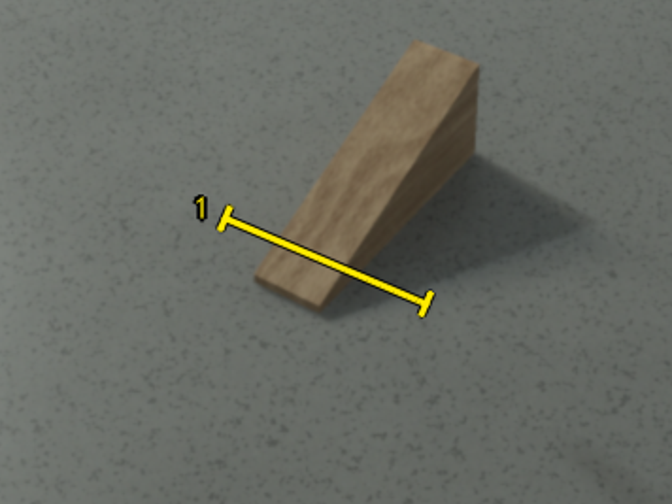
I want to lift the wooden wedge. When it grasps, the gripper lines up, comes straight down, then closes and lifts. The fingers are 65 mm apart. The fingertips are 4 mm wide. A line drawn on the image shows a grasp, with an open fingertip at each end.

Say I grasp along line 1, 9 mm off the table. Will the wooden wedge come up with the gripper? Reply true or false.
false
